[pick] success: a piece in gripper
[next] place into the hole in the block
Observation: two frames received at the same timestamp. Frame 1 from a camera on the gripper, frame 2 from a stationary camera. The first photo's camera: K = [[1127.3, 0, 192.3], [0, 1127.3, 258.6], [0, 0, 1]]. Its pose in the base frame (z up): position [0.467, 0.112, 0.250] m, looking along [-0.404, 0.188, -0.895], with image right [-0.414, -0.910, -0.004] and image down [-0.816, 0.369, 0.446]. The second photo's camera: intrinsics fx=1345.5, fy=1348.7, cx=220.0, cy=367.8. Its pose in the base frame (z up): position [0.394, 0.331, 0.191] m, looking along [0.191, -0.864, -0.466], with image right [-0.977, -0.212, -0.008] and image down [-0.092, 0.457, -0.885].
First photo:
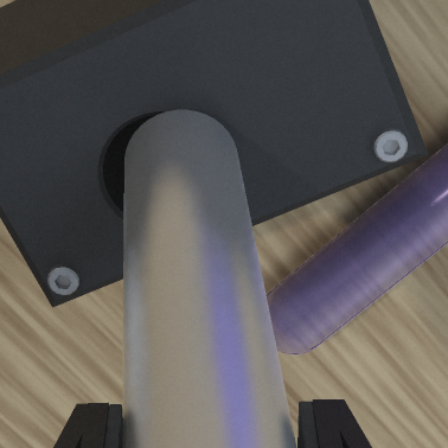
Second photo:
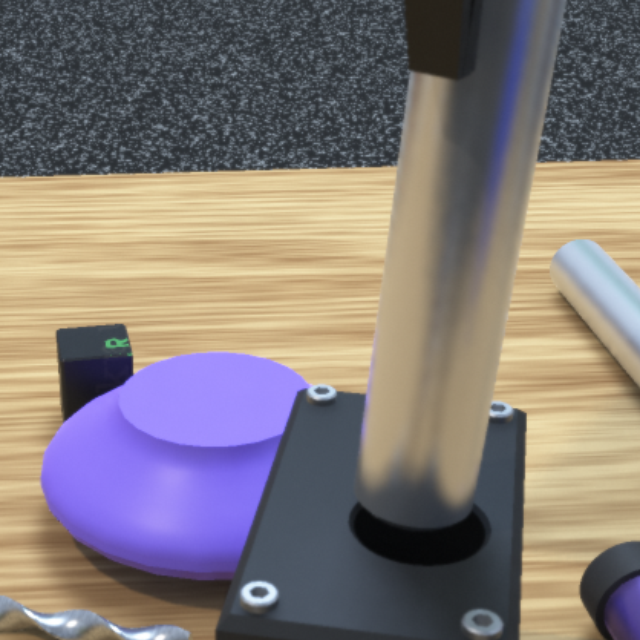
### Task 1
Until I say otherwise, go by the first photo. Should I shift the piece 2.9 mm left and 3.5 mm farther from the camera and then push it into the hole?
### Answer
No. Swing the piece's rear end 3 degrees left and 3 degrees closer to the camera, pivoting on its leading end. Then make that move, and guide it straight in.
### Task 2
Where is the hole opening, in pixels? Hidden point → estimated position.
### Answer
(163, 174)
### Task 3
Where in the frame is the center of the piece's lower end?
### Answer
(180, 157)
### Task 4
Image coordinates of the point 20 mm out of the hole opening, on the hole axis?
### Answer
(159, 221)
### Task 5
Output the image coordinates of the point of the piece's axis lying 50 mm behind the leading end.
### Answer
(195, 314)
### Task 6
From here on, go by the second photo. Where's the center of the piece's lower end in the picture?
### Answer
(411, 504)
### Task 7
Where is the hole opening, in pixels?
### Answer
(419, 523)
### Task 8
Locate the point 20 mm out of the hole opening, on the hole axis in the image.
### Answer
(427, 415)
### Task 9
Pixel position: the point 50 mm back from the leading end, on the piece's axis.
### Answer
(457, 218)
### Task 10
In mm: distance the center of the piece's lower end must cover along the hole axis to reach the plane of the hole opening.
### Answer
0.8 mm
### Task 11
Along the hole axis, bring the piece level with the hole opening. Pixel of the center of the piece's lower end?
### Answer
(411, 508)
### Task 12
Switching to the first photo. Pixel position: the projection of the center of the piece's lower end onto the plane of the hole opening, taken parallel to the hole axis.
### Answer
(180, 156)
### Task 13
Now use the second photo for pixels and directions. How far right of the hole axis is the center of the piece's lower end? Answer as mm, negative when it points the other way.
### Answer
-1.5
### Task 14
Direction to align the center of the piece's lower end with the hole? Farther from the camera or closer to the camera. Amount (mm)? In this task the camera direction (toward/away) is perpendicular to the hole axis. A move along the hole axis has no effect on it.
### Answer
Closer, 4.3 mm
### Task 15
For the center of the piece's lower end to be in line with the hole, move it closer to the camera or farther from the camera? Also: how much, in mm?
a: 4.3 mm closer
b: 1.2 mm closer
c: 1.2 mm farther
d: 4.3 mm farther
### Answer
a
